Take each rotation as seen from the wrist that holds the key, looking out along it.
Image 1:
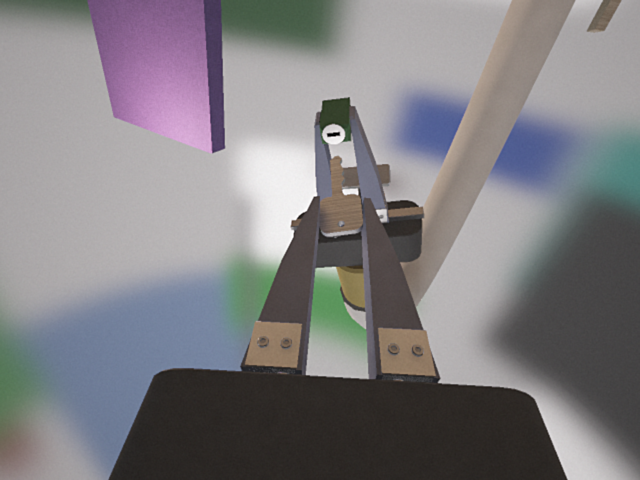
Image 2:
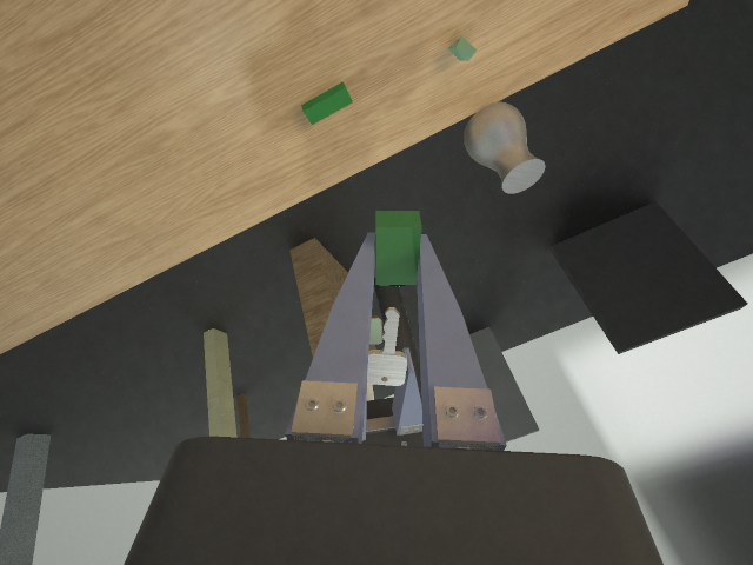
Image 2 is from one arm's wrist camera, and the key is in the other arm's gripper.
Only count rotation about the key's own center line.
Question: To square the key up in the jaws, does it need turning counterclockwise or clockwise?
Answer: clockwise
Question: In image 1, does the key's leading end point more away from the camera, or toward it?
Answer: away
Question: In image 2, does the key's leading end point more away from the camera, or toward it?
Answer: toward
